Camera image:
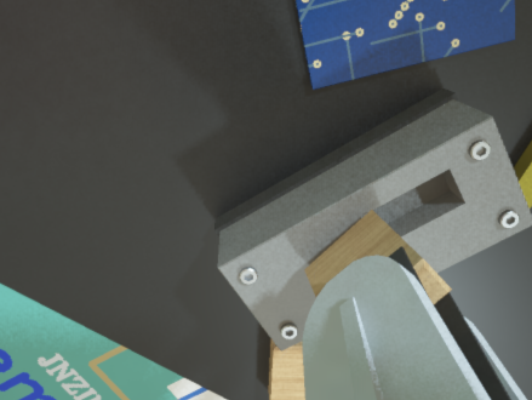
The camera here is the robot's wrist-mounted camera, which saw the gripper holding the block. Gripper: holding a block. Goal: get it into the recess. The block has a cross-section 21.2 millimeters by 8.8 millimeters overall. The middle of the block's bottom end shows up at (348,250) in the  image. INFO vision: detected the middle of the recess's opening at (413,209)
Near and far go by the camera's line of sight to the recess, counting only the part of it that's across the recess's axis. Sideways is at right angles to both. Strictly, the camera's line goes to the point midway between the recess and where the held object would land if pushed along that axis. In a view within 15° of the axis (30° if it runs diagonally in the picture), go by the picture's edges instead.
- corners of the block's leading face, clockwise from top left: (308,268), (370,213), (388,232), (327,286)
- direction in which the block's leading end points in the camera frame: [-0.09, -0.27, 0.96]
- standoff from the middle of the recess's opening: 1.9 mm
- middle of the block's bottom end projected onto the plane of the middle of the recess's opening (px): (346,246)
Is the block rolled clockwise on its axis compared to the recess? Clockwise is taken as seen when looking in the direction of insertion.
no
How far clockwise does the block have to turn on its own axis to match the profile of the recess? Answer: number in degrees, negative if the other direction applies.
12
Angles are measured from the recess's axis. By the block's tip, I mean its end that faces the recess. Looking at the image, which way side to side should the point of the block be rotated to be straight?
Right
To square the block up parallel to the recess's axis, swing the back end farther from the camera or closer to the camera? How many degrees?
farther, 4°
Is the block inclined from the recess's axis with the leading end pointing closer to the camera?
no
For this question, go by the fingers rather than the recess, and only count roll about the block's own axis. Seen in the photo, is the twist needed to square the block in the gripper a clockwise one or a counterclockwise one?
It's a counterclockwise twist.
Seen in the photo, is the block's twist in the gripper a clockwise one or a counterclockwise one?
It's a clockwise twist.
